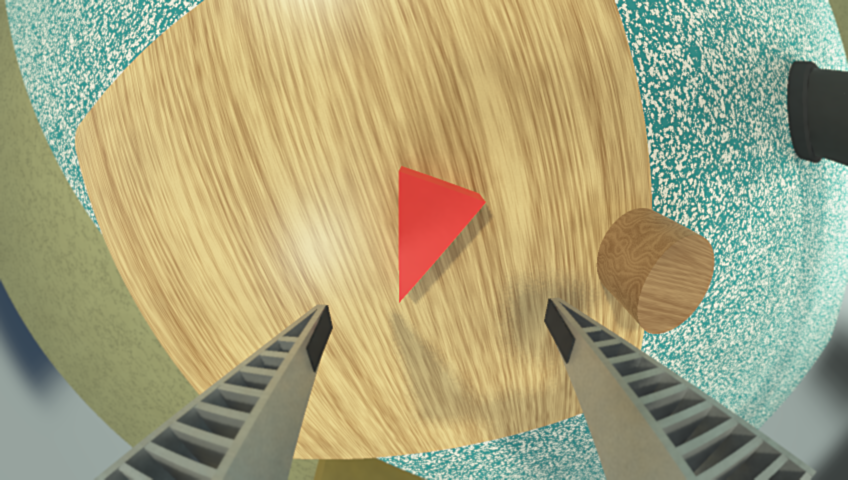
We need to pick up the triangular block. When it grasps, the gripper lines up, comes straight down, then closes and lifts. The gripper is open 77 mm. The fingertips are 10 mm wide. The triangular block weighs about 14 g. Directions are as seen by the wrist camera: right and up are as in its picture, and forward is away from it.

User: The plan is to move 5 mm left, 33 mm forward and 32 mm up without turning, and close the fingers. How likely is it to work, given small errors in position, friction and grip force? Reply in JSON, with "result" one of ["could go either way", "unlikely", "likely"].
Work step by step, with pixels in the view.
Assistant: Open fingertips: [339, 230] and [508, 226]
Their height above the table: 4 mm
Way in: clear.
The fingers overlap it by 11 mm from their tips.
Width at the pads: 26 mm
Once gripped, the pads press on it about 20° from head-on.
Weight: about 14 g
Center of mass: [426, 223], 4 mm horizontally from the middle of where it's gripped
The pads can hold that.
Answer: {"result": "likely"}

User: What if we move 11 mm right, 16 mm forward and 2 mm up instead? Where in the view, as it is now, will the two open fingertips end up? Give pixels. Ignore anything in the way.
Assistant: [367, 302] and [554, 295]

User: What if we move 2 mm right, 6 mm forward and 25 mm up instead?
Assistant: [339, 245] and [547, 239]
